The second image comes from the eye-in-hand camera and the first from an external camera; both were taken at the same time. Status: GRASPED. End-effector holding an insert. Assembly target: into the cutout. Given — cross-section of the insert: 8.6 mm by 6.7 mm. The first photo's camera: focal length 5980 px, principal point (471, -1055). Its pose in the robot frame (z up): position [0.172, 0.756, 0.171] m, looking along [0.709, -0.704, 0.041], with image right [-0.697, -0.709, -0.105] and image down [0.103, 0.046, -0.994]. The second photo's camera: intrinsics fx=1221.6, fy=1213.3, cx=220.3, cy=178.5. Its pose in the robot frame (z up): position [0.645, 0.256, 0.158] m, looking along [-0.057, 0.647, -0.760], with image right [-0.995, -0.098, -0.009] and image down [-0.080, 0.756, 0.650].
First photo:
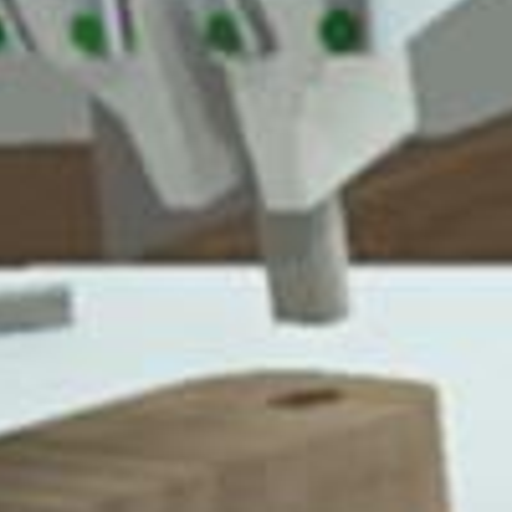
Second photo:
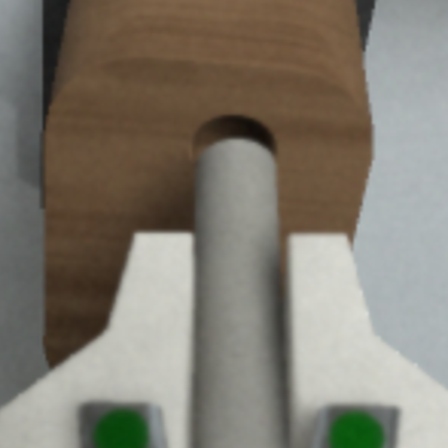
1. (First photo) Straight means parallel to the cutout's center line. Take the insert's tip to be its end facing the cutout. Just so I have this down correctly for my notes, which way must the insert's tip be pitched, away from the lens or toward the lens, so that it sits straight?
Toward
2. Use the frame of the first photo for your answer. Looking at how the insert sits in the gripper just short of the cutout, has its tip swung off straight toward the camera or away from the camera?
Its tip has swung 4° away from the camera.
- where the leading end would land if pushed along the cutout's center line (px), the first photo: (320, 392)
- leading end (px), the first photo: (312, 319)
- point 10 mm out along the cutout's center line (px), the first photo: (285, 302)
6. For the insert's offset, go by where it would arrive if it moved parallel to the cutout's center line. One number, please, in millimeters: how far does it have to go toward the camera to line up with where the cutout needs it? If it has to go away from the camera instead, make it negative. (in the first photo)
+2 mm
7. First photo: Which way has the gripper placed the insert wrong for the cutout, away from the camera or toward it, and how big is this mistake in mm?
Away from the camera, 2 mm.
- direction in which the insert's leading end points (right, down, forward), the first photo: [0.14, 0.99, 0.02]
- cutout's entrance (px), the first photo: (295, 400)
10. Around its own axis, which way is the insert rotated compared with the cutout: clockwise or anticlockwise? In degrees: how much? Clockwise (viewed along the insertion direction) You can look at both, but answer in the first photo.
6° anticlockwise
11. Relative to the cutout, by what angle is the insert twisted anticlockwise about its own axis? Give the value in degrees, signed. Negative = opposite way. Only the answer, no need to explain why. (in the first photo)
6
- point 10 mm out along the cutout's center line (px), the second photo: (232, 207)
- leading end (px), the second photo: (235, 168)
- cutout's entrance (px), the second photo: (232, 149)
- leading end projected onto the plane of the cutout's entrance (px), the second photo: (235, 125)
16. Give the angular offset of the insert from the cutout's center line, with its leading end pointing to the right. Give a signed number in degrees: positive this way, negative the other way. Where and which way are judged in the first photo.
2
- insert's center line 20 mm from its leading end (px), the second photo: (238, 312)
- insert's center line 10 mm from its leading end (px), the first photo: (298, 224)
